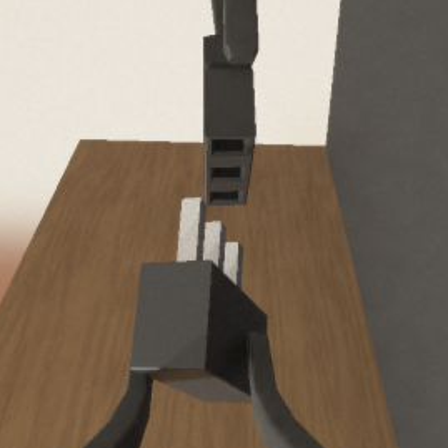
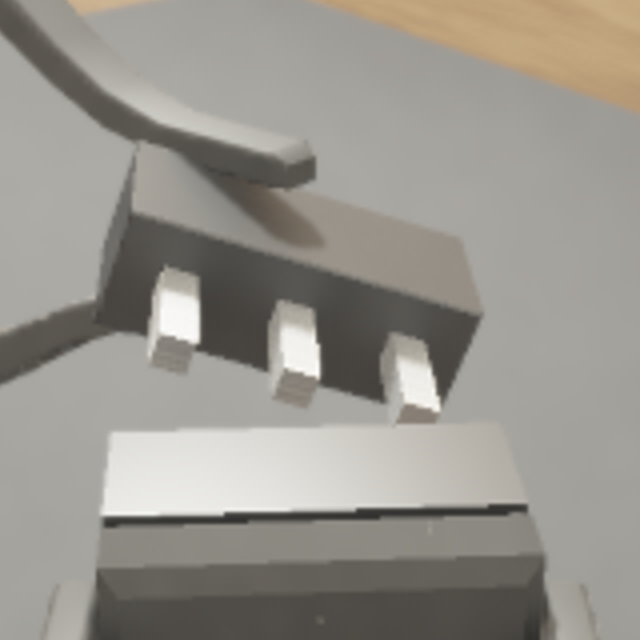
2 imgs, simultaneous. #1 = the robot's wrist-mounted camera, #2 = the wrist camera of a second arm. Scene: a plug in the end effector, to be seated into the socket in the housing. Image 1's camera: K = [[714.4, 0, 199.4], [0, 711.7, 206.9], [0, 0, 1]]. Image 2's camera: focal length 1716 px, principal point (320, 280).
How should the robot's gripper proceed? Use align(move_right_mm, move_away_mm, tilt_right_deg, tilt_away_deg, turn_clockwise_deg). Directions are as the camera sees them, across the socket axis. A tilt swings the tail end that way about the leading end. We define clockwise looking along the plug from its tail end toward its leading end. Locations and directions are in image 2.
align(0.1, 2.9, -1, 5, 19)
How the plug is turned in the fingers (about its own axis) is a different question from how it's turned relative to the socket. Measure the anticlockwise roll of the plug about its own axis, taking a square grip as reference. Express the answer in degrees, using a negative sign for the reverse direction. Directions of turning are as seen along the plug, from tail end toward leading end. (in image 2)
19
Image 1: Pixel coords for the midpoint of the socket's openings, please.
(227, 174)
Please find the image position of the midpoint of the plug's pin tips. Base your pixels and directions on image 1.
(215, 225)
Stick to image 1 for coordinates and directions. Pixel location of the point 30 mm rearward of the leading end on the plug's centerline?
(205, 376)
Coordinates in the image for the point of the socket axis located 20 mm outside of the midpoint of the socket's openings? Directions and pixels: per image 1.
(230, 266)
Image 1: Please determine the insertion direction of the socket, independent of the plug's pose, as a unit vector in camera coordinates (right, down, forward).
[-0.01, -0.92, 0.39]
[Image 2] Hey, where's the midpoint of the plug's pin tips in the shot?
(296, 388)
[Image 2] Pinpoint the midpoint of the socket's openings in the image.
(306, 474)
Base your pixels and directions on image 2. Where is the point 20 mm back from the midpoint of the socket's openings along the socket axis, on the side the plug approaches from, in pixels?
(295, 376)
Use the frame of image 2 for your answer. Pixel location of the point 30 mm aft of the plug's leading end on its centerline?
(283, 249)
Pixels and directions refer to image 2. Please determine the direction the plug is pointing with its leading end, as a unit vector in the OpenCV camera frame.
[0.06, 0.45, -0.89]
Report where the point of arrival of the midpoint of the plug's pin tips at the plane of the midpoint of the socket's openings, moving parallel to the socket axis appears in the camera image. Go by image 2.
(302, 445)
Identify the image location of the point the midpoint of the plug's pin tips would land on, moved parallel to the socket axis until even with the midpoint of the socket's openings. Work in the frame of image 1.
(214, 174)
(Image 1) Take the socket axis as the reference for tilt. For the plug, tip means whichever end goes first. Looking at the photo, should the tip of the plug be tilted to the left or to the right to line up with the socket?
To the left.
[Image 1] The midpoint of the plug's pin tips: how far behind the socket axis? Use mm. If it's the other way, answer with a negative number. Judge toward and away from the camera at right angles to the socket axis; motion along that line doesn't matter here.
-0.5
